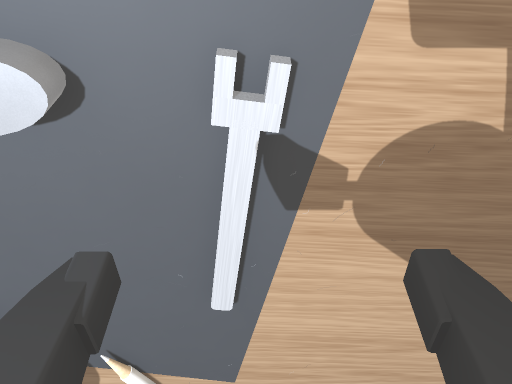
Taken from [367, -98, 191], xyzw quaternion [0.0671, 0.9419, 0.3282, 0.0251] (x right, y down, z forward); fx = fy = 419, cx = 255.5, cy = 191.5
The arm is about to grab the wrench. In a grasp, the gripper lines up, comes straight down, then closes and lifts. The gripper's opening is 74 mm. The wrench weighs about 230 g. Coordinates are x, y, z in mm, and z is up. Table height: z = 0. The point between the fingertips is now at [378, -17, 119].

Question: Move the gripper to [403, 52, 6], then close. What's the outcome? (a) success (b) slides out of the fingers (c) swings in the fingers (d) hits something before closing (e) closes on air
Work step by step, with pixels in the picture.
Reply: Open fingertips: [168, 202] and [297, 201]
Their height above the table: 6 mm
Way in: clear.
The fingers overlap it by 3 mm from their tips.
Width at the pads: 16 mm
Once gripped, the pads press on it about 5° from head-on.
Weight: about 230 g
Center of mass: [235, 198], 2 mm horizontally from the middle of where it's gripped
The pads can hold that.
Answer: a
